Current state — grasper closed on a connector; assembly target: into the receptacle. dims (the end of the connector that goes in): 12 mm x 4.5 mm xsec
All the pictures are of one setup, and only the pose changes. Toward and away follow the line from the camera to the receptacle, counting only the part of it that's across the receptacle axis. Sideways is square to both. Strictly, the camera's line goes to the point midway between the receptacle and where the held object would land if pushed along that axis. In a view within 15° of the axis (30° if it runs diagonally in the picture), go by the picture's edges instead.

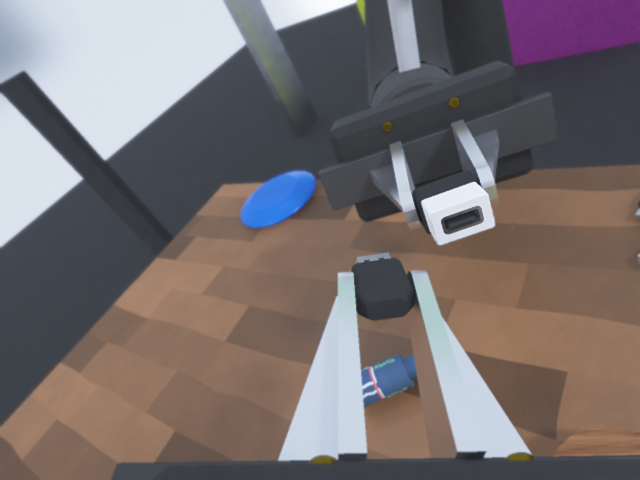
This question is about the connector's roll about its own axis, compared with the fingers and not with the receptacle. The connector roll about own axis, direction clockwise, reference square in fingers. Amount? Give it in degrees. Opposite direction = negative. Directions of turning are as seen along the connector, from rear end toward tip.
-7
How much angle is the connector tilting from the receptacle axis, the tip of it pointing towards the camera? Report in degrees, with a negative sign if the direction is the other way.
-8
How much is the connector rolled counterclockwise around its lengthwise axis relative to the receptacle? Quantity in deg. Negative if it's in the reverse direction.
-12
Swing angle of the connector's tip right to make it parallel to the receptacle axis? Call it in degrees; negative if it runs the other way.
3
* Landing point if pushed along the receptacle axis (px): (373,259)
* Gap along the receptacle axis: 0.5 mm

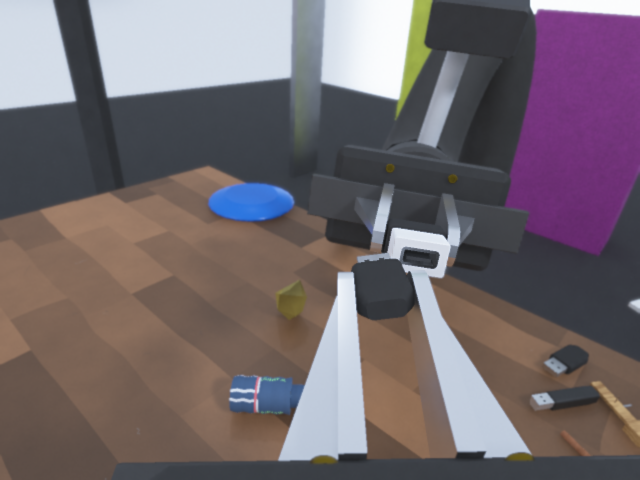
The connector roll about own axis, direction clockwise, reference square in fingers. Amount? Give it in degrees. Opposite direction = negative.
-6
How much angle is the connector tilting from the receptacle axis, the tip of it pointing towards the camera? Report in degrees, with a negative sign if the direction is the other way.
1
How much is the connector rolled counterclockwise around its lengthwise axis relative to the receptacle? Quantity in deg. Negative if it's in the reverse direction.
16
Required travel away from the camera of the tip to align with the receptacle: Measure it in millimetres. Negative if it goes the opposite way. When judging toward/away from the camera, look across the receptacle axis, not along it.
6.4
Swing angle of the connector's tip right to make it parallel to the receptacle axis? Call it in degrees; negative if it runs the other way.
3
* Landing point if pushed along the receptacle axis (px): (372,254)
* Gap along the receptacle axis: 6.6 mm

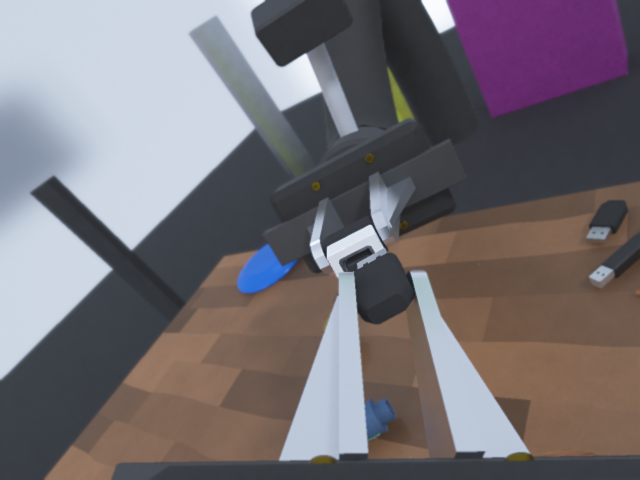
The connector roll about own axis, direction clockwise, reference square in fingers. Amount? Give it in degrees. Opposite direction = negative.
-30
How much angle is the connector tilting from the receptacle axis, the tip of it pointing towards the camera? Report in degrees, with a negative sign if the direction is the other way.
0
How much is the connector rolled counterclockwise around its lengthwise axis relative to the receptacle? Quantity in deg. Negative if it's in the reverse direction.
3
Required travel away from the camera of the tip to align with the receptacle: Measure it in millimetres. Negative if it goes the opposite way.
2.6
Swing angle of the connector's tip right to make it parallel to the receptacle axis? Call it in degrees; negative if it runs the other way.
0
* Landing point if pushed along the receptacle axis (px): (370,250)
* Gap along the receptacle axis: 11.2 mm

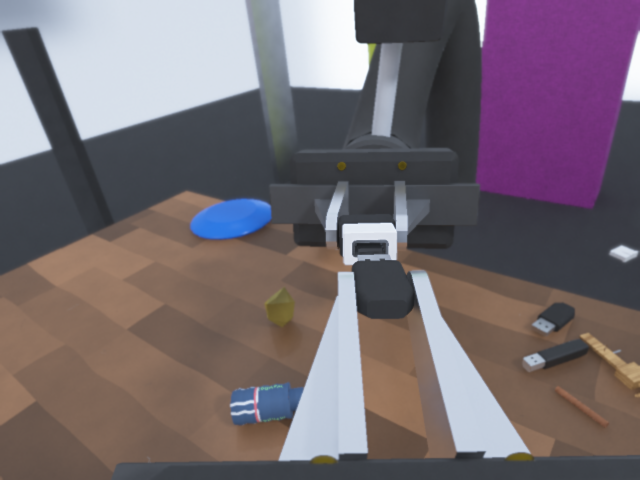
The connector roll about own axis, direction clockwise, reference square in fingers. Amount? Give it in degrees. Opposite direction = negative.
0
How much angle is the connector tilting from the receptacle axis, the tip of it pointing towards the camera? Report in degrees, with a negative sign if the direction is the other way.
0
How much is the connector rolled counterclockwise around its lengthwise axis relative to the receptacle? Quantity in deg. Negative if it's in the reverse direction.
0
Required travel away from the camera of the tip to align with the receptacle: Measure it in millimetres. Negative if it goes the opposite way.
0.0
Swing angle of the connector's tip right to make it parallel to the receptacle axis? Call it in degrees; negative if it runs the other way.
0
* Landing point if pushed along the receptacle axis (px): (370,248)
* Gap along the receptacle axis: 13.9 mm

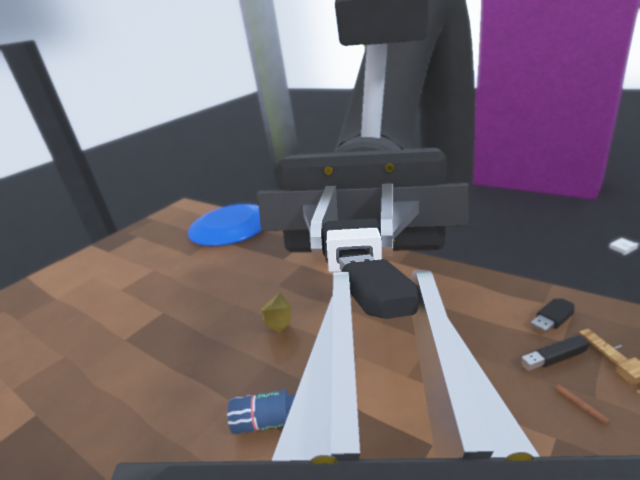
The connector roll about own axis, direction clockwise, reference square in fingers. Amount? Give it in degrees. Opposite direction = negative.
0
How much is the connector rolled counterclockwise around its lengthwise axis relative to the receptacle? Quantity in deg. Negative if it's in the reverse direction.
-2
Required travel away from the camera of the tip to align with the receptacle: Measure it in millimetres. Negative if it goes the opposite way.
1.5
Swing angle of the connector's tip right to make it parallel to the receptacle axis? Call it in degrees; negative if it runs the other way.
15
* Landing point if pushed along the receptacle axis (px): (353,251)
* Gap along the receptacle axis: 11.8 mm

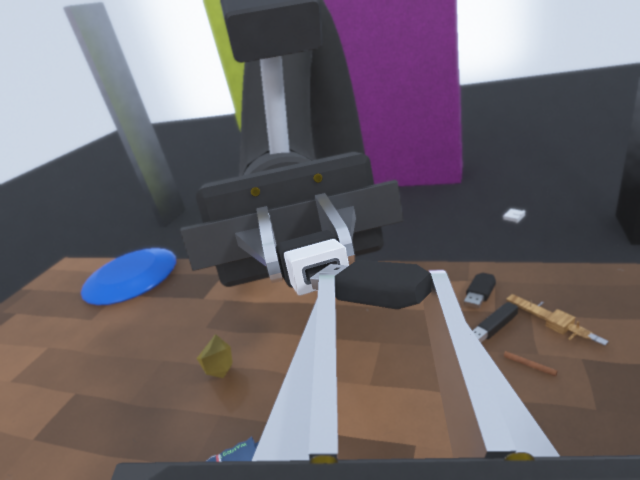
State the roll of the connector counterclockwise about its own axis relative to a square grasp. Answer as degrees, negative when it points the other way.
18
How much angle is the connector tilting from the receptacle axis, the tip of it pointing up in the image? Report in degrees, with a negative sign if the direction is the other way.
-7
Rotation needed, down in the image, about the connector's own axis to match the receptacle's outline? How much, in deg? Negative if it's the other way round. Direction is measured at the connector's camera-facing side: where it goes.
-2
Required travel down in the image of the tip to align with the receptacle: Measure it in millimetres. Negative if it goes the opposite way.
-0.1
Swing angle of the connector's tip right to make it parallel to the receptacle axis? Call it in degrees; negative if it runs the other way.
33
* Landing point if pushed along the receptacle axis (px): (317,271)
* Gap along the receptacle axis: 5.6 mm

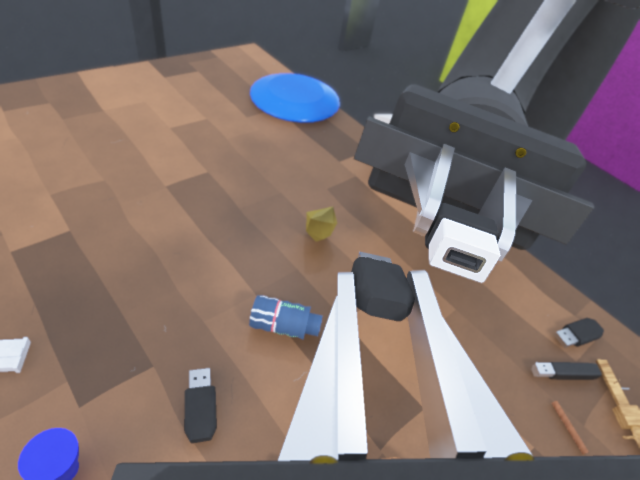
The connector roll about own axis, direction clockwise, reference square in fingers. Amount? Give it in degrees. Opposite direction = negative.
14
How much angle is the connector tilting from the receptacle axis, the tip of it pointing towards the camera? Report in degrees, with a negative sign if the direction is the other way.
-14
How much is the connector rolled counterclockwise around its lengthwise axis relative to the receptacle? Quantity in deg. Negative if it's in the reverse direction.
4
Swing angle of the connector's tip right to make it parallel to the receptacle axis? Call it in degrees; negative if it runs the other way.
11
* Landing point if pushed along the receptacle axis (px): (374,255)
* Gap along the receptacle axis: 3.6 mm

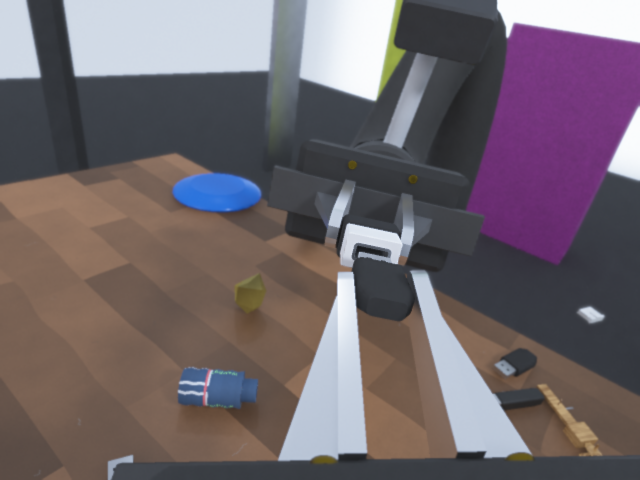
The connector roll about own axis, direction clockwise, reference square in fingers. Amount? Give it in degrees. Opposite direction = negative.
14
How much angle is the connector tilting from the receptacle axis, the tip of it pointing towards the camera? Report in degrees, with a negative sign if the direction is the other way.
0
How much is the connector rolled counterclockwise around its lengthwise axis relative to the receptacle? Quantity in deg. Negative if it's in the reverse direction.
0
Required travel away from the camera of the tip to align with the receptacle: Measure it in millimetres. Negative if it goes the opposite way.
-0.2
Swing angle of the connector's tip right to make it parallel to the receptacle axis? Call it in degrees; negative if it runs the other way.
0
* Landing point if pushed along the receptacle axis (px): (372,255)
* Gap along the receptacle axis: 6.0 mm
